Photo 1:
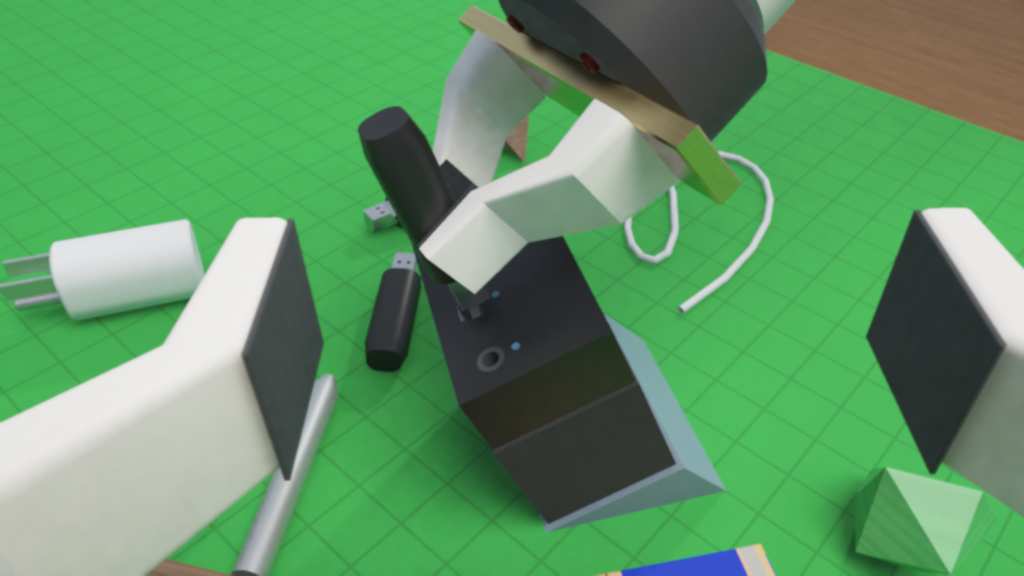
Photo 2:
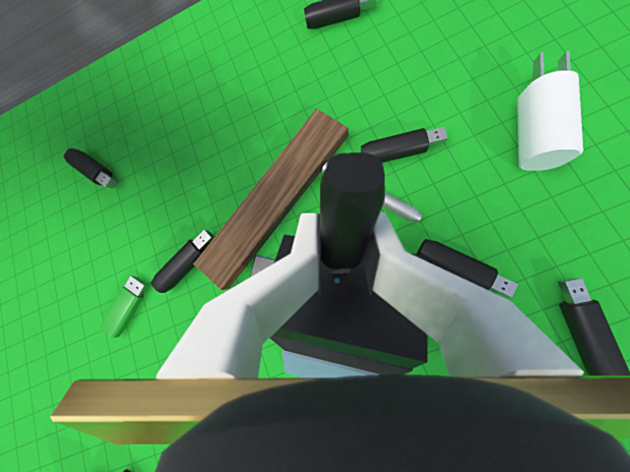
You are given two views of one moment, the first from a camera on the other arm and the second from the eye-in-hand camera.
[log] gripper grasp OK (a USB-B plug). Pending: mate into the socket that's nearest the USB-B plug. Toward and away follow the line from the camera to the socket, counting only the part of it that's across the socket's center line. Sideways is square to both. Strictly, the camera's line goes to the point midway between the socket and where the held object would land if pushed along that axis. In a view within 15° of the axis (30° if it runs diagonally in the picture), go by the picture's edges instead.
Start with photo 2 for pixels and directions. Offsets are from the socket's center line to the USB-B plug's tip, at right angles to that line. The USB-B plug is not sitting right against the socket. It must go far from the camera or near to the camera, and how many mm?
Far from the camera, by 1.1 mm.
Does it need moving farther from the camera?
Yes.
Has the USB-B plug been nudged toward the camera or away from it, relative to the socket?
Toward it
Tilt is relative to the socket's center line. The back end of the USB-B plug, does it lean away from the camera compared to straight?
No
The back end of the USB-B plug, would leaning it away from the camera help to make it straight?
Yes
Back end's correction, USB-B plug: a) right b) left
b
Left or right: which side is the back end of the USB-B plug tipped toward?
Right
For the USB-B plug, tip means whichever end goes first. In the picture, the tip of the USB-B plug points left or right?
left
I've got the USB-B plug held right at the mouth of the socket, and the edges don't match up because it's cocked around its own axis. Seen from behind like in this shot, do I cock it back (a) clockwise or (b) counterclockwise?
a
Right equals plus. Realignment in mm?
0.6 mm
